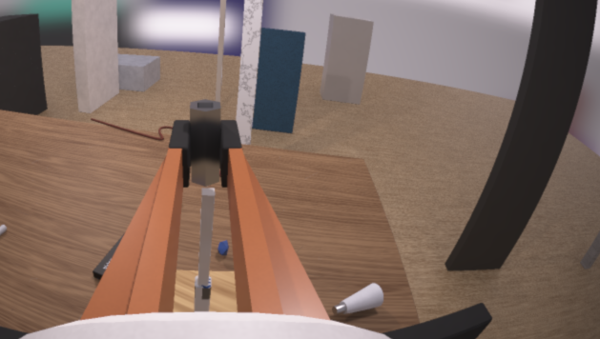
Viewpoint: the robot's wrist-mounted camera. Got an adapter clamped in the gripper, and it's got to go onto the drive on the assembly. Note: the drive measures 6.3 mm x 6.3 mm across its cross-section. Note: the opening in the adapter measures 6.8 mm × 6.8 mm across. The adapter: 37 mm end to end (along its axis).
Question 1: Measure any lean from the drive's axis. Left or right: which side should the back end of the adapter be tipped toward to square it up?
Right
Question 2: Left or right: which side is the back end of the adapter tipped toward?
Left
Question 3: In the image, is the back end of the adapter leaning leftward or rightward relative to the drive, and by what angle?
Leftward, 2°
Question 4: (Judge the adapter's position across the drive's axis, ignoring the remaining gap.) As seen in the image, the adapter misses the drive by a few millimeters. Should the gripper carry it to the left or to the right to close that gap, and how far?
To the right, 1.8 mm
